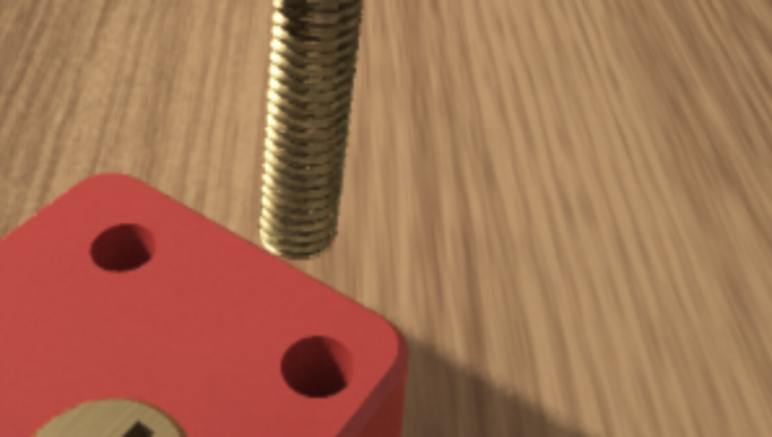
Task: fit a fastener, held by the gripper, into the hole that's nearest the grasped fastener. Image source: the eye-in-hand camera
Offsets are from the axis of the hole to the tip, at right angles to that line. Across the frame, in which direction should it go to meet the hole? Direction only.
right
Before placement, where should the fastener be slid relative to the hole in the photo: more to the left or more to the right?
It should be slid more to the right.
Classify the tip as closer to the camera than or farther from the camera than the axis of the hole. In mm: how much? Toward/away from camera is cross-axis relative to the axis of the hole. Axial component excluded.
Farther, 1 mm
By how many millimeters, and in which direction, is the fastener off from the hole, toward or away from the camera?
1 mm away from the camera
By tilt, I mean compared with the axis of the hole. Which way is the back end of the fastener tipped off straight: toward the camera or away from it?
The back end is tipped away from the camera.
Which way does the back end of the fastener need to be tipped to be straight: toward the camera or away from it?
The back end needs to be tipped toward the camera.
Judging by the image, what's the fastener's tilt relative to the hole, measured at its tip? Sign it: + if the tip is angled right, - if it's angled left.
-4.2°
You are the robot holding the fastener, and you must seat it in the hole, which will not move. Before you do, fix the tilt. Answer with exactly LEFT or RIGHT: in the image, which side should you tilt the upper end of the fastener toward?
LEFT
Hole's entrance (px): (317, 366)
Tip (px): (297, 235)
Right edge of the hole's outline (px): (354, 365)
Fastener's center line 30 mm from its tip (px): (313, 66)
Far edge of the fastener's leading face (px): (297, 210)
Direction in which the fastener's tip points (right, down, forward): [-0.09, 0.87, 0.48]
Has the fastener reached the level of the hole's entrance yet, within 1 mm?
No
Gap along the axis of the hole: 29 mm
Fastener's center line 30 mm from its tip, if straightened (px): (296, 75)
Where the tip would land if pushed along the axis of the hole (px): (297, 359)
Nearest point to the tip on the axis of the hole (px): (319, 241)
